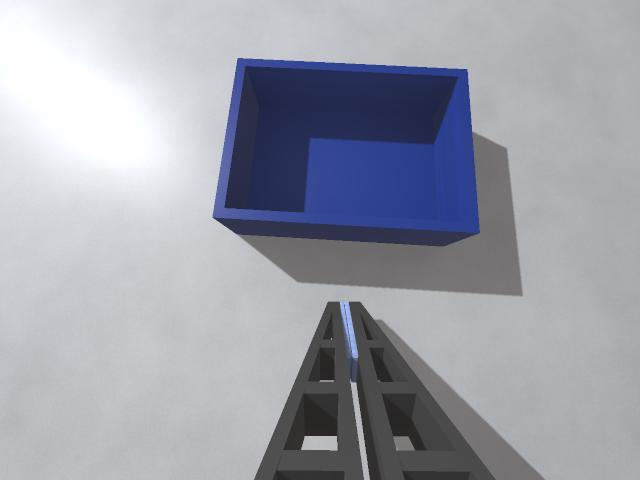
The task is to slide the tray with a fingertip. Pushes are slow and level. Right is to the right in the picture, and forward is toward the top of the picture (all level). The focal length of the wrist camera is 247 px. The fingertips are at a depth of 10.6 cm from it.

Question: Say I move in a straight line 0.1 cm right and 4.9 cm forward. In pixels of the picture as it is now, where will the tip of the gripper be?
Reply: (343, 204)

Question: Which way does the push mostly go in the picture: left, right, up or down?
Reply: up

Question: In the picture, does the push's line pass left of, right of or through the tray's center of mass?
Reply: Through it

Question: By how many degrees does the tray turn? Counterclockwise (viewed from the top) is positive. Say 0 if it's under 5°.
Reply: 0
